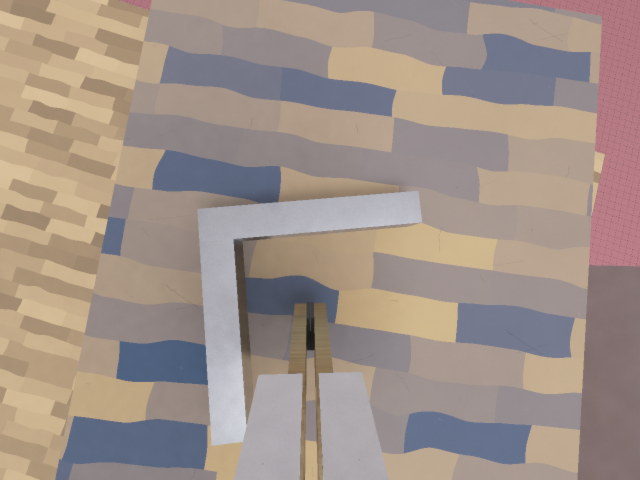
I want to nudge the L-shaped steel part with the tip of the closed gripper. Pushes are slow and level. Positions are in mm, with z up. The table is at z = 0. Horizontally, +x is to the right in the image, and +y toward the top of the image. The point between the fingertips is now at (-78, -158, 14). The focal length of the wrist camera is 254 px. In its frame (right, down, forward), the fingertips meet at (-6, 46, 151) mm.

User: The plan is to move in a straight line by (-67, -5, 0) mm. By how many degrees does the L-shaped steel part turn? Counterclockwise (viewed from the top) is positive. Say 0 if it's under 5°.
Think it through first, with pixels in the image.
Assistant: The push goes from (310, 317) to (195, 328).
In the image, it goes mostly left.
The center of mass is at (274, 270).
The push's line passes below the center of mass.
Pushing left, below the center of mass, turns it clockwise.
Answer: -14
